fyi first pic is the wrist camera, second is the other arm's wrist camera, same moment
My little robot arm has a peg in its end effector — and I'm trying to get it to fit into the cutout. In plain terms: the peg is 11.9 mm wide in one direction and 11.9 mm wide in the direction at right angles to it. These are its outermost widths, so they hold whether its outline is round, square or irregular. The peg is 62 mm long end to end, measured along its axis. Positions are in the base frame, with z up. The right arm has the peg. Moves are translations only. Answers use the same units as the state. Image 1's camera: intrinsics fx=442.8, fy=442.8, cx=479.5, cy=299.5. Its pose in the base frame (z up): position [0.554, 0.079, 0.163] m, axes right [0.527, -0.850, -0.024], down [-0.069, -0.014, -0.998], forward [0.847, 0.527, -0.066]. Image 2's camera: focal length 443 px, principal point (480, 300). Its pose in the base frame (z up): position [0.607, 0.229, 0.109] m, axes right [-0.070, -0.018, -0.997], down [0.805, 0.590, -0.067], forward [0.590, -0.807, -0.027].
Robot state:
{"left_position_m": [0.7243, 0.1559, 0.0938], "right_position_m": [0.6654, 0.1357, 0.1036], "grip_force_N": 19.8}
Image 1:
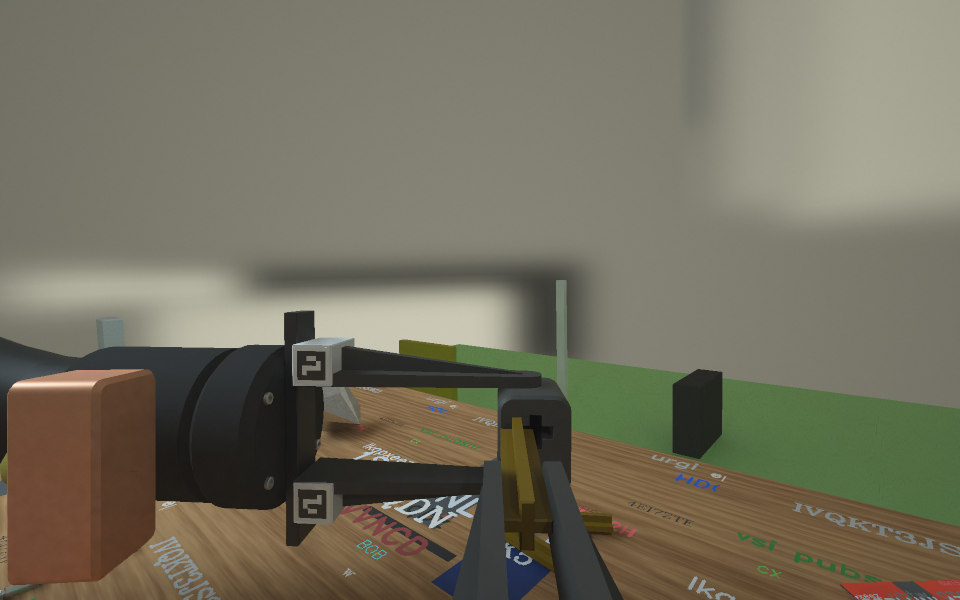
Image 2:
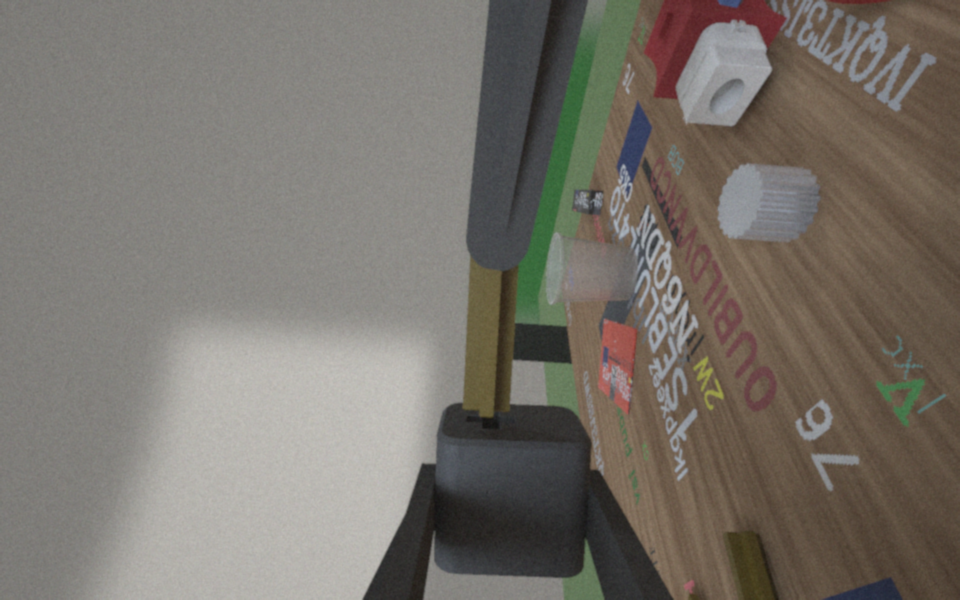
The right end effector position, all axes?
[0.6654, 0.1357, 0.1036]
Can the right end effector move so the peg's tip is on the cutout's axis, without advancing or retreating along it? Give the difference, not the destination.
[0.0037, -0.0066, -0.0018]
